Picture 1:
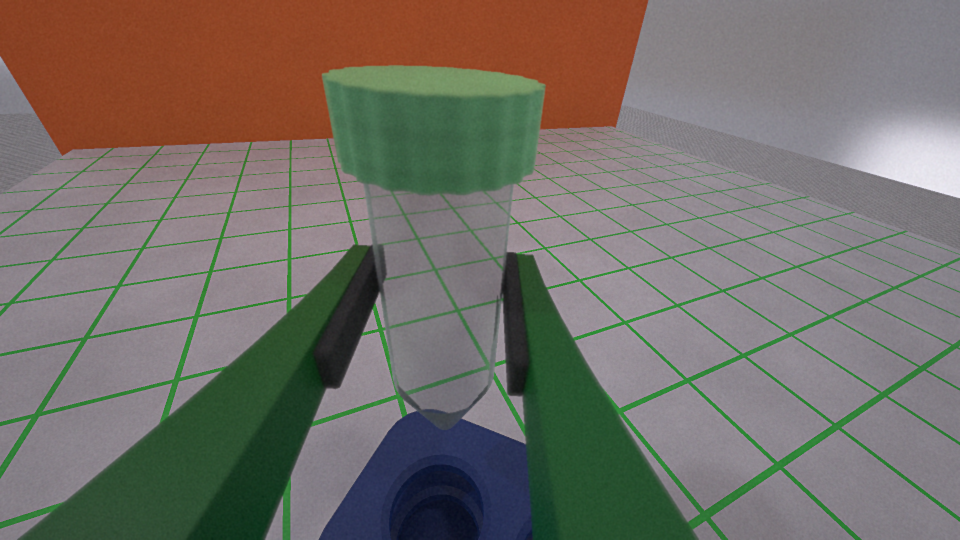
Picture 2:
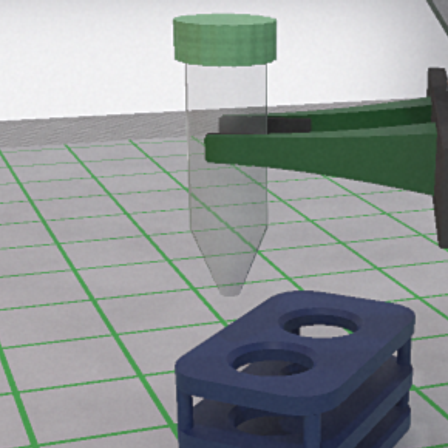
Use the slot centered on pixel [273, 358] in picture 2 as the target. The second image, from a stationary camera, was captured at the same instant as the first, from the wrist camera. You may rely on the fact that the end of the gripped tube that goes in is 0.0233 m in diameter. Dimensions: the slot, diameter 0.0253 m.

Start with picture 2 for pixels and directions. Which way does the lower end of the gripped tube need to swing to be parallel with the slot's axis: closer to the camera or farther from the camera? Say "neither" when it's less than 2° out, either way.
neither
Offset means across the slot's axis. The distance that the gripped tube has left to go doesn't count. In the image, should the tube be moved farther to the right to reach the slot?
Yes
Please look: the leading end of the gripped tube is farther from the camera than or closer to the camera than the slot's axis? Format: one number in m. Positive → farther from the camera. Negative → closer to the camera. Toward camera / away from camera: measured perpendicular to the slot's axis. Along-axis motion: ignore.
0.0025
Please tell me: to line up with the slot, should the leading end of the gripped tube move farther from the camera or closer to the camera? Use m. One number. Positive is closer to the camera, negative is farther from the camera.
0.0025
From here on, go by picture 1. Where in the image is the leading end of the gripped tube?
(445,419)
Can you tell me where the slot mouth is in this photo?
(437,509)
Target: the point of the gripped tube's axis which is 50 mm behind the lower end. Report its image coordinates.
(442,264)
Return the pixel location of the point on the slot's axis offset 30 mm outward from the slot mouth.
(434,450)
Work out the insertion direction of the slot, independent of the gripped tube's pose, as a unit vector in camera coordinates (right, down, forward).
[-0.07, 0.82, 0.56]
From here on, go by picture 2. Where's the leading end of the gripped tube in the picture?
(229,293)
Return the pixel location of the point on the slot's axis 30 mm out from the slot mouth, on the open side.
(272,265)
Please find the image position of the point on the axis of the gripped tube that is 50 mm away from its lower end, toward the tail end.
(227,129)
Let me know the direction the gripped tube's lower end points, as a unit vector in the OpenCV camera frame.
[-0.02, 0.92, 0.39]
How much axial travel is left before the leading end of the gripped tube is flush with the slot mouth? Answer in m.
0.0204 m
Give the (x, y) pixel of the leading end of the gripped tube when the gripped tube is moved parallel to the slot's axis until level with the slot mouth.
(231,355)
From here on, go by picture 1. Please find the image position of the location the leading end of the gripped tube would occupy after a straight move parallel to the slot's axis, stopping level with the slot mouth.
(445,459)
